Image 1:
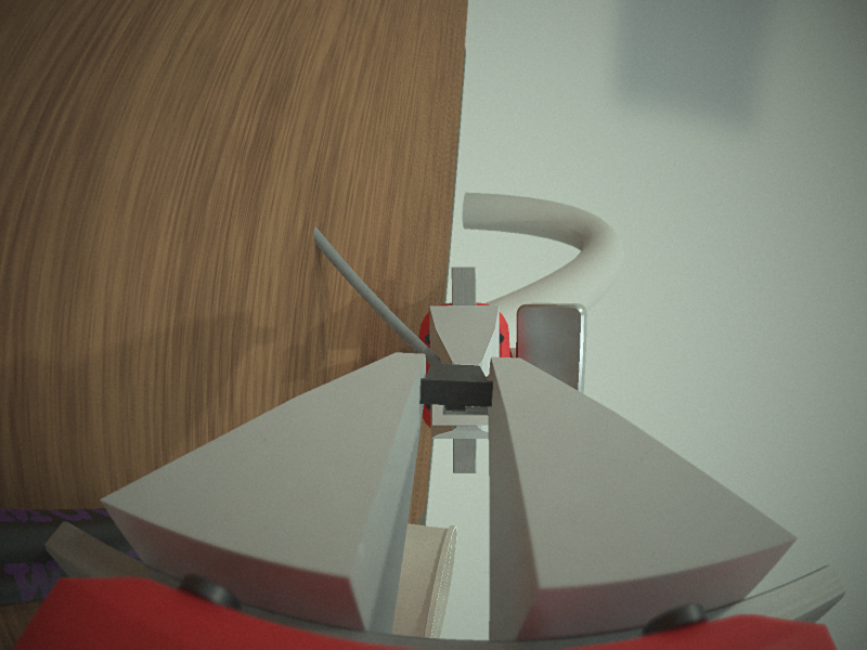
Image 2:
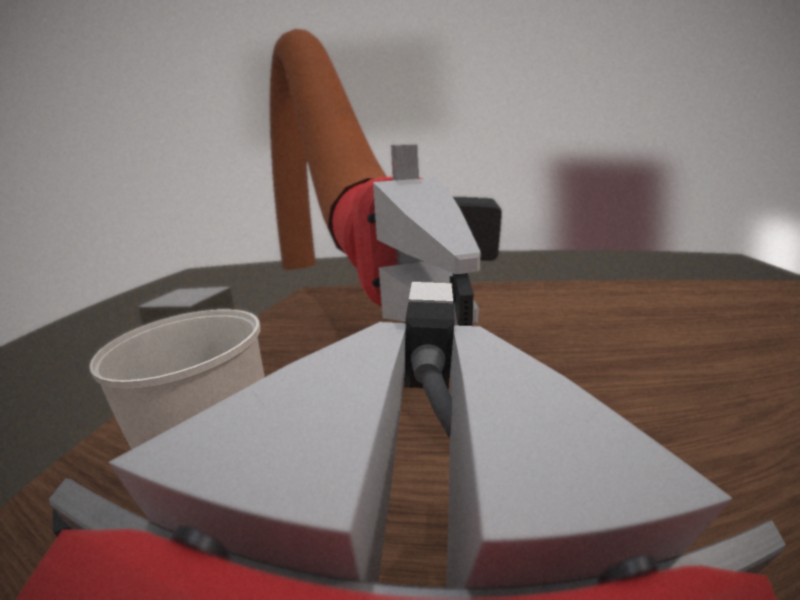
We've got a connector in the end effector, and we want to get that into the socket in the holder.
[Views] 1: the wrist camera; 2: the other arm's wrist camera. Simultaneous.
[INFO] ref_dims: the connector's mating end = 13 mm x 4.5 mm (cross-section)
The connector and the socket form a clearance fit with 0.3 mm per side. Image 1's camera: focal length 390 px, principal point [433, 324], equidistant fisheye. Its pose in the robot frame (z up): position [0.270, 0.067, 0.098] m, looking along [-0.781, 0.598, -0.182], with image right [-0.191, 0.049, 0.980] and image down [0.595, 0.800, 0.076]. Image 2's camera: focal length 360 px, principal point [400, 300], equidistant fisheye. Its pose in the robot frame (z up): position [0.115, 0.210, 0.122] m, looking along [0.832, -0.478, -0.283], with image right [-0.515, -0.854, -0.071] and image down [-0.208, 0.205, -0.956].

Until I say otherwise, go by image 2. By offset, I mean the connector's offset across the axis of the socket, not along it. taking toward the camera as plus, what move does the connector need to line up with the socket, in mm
+4.3 mm

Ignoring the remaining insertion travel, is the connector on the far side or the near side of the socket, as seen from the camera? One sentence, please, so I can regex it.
It is on the far side.

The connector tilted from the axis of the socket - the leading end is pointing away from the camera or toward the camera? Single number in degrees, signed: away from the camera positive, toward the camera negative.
1.4

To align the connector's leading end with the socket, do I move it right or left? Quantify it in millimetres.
left, 10.8 mm

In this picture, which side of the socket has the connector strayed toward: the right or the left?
It has strayed toward the right.
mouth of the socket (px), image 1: [465, 407]
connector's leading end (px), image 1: [455, 372]
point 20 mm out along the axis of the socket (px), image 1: [466, 424]
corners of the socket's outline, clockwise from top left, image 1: [442, 398], [488, 398], [488, 415], [442, 415]
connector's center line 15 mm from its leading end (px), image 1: [455, 382]
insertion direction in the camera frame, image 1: [0.07, 0.00, 1.00]
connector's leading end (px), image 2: [466, 313]
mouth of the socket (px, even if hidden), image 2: [430, 314]
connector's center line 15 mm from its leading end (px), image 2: [461, 294]
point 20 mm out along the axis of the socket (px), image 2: [431, 288]
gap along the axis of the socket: 7.7 mm
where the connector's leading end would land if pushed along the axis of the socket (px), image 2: [467, 324]
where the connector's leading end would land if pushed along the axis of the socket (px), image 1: [455, 369]

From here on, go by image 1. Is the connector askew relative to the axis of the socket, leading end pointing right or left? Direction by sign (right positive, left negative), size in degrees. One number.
-1.3
